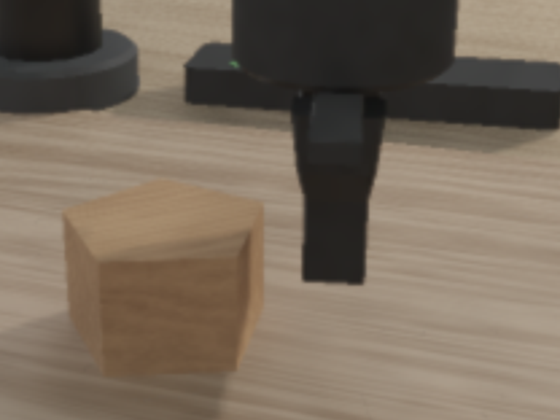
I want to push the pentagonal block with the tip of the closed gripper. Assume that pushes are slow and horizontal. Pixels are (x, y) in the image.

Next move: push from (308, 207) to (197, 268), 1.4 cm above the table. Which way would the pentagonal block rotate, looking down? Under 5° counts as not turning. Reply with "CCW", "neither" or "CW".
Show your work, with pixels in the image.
In the image, it goes mostly left.
The center of mass is at (166, 275). Projected to the push's height, it's at (166, 286).
The push's line passes through the center of mass.
Pushing left, through the center of mass, slides it with almost no turn.
Answer: neither
